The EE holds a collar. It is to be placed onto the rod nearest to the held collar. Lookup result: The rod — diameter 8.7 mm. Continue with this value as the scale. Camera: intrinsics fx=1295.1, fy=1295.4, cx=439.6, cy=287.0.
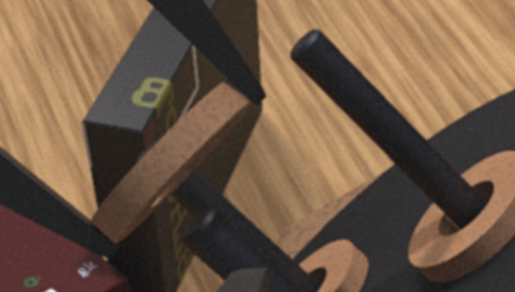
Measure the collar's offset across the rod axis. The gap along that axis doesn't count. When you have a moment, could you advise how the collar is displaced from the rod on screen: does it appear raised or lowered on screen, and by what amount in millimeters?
Raised, 5.4 mm
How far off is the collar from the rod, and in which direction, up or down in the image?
5.4 mm up
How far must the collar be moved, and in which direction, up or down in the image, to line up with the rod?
5.4 mm down
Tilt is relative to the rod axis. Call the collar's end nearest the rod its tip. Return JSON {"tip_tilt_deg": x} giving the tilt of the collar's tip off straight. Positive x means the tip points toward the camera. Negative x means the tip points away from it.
{"tip_tilt_deg": 15}
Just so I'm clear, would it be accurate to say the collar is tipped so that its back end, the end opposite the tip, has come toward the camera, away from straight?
No
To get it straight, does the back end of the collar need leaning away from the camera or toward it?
Toward the camera
